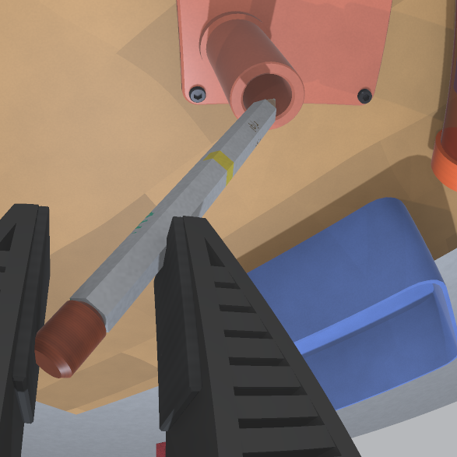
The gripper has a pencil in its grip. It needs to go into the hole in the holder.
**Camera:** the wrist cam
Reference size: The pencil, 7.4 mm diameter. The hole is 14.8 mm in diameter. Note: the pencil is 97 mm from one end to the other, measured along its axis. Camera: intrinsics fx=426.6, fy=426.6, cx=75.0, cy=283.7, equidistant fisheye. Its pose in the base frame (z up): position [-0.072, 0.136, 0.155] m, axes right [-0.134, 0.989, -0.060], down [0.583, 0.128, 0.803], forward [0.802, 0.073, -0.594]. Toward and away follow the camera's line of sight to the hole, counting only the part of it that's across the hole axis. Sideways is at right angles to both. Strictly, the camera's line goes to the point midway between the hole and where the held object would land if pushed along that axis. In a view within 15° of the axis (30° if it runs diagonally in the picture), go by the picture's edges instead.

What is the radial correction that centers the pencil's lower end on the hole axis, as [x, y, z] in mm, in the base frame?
[0.2, -1.7, 0.0]
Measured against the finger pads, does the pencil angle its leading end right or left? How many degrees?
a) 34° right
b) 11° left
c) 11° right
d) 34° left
a
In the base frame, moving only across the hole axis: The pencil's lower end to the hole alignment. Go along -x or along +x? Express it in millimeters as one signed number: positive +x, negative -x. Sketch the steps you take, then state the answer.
Move right ≈ -1.2 mm, along [-0.77, 0.63, 0.00]
Move farther from the camera ≈ -1.2 mm, along [0.63, 0.77, 0.00]
x: -1.2 × -0.77 + -1.2 × 0.63 = 0.2 mm
Answer: 0.2
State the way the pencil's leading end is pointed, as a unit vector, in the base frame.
[-0.07, 0.56, -0.83]
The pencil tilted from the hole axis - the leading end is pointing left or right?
right
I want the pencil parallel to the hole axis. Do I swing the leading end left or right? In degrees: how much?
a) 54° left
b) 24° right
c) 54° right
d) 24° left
d
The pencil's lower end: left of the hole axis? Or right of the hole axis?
right
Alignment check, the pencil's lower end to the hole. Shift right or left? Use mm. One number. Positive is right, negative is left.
-1.2
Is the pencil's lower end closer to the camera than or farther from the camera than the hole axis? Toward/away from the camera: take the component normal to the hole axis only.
farther
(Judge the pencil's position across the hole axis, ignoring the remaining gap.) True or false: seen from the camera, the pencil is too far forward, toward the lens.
False
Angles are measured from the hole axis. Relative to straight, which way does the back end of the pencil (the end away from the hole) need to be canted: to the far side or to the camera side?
Far side
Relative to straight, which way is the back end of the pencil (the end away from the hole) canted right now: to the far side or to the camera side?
Camera side
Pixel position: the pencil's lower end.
[274, 99]
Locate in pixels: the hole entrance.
[268, 98]
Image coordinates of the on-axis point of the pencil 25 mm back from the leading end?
[246, 133]
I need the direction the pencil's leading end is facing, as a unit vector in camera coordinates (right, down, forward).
[0.61, -0.63, 0.48]
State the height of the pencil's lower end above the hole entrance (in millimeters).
0.4
